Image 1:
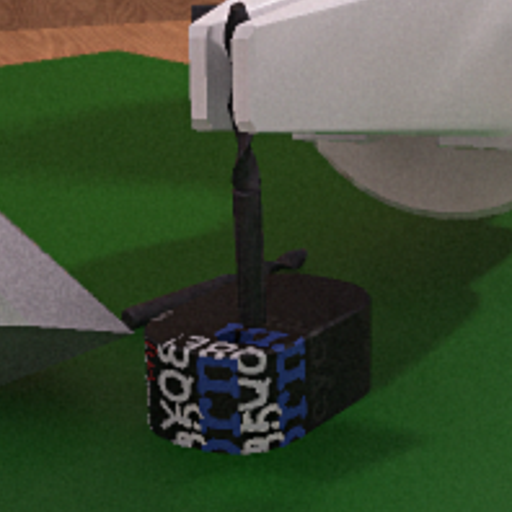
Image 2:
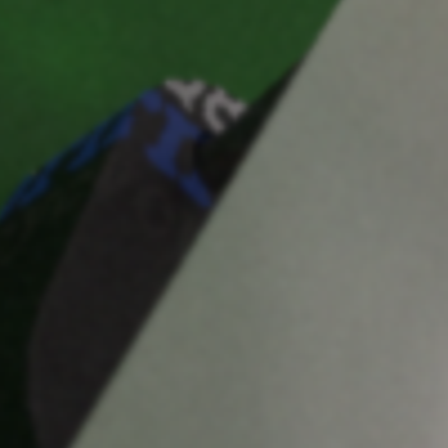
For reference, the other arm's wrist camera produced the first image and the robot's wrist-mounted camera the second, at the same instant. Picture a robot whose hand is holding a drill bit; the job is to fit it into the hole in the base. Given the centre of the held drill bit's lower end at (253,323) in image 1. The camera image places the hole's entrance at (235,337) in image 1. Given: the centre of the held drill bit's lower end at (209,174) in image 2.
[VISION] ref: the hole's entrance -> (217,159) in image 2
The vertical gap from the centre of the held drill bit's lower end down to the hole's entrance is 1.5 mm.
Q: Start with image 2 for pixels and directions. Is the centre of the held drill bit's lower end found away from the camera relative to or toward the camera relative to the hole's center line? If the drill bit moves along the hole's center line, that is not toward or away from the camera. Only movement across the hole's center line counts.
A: Toward
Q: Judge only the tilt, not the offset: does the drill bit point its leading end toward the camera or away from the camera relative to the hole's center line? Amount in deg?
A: Toward, 4°
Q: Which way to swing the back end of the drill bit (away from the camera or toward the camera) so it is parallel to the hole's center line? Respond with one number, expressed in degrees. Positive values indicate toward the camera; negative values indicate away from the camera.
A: 4
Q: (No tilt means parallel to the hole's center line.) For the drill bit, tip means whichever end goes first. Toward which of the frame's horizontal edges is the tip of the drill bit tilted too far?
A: Toward the bottom edge
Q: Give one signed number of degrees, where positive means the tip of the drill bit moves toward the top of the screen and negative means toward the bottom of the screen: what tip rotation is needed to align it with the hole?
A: 6
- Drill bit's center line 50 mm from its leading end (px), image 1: (238,37)
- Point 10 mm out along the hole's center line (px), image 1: (233,280)
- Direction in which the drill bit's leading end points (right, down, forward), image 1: [0.03, 0.91, 0.40]
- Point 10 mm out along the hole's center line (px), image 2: (292,108)
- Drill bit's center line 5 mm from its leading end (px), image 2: (246,141)
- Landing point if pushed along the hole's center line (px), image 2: (198,181)
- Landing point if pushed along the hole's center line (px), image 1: (253,331)
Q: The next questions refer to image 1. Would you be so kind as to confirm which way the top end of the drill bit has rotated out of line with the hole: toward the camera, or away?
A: Toward
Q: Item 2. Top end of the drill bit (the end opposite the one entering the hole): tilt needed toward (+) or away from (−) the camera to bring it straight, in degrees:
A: -8°
